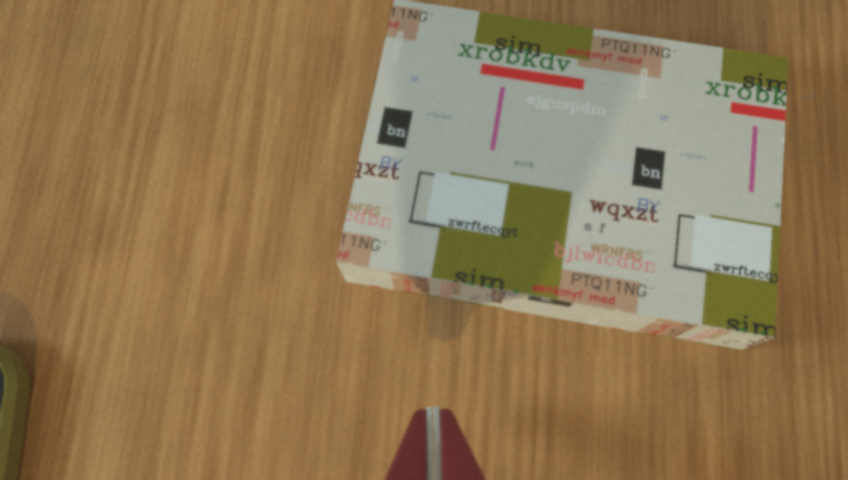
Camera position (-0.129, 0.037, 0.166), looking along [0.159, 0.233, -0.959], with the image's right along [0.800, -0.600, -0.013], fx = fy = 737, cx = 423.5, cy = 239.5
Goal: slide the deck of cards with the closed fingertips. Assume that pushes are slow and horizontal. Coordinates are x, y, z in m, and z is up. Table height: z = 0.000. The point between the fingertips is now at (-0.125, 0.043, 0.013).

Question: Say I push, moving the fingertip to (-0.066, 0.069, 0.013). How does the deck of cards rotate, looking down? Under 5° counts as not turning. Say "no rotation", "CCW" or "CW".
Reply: no rotation

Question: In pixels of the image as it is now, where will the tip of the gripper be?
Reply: (572, 160)

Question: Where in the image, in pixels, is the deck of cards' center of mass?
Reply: (563, 171)

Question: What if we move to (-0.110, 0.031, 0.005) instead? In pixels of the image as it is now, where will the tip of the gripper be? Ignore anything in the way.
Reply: (520, 422)

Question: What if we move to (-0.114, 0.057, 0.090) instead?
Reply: (437, 214)
